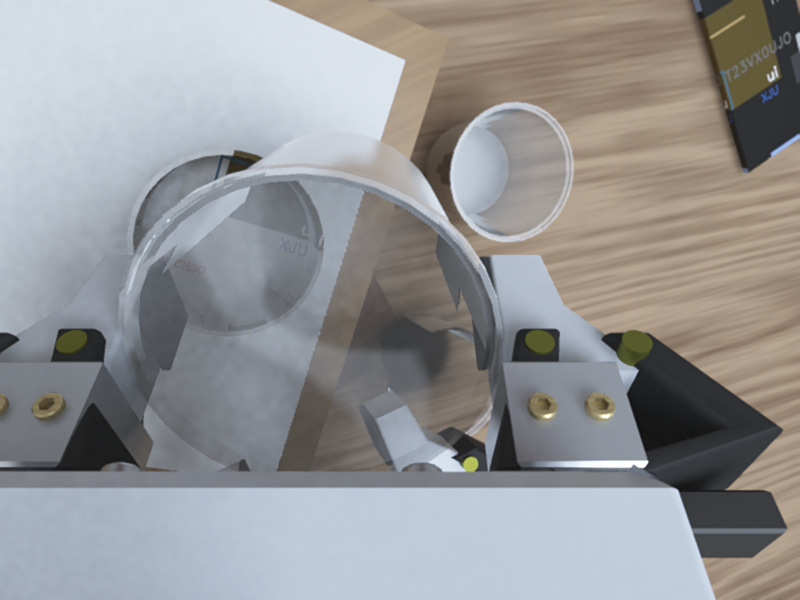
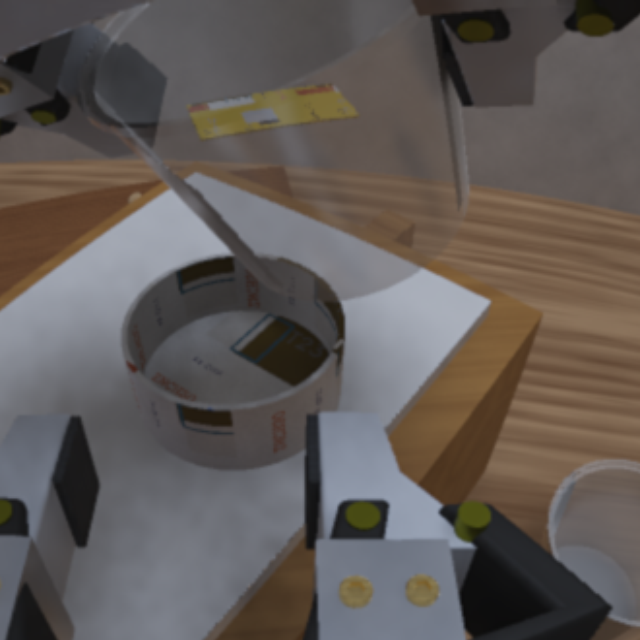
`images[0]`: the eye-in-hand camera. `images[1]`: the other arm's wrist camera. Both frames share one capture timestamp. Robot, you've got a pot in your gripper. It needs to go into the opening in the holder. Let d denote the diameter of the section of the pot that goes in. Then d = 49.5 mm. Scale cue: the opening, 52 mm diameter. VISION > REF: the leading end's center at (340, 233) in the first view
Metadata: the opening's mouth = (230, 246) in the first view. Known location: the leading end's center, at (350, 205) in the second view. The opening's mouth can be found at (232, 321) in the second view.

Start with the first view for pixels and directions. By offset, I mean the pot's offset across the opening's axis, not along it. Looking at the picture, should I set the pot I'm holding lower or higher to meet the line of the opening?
lower

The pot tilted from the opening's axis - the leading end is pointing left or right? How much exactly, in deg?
Right, 17°

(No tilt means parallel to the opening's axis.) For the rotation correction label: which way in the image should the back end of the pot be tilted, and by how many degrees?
Right, 17°

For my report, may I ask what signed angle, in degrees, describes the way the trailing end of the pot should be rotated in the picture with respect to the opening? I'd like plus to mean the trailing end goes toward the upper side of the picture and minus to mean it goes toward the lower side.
+15°

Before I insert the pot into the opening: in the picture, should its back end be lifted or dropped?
Lifted

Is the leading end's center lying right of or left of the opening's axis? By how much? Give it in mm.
Right, 25.9 mm
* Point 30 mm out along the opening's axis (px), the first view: (232, 265)
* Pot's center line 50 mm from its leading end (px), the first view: (314, 348)
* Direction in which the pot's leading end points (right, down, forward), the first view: [0.00, -0.49, 0.87]
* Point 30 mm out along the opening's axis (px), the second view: (221, 222)
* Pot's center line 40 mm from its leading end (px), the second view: (276, 51)
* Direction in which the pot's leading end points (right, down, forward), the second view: [0.37, 0.38, 0.85]
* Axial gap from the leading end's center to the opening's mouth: 34.7 mm
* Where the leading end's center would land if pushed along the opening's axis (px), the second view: (343, 324)
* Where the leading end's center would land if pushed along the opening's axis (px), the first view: (317, 218)

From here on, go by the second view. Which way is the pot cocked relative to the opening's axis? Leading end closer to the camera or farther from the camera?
Farther

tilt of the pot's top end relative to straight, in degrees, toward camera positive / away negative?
+9°

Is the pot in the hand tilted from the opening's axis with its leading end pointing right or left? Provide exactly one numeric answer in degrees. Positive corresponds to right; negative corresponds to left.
21

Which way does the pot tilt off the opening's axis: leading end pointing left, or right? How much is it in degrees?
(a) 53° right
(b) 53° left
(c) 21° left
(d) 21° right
d
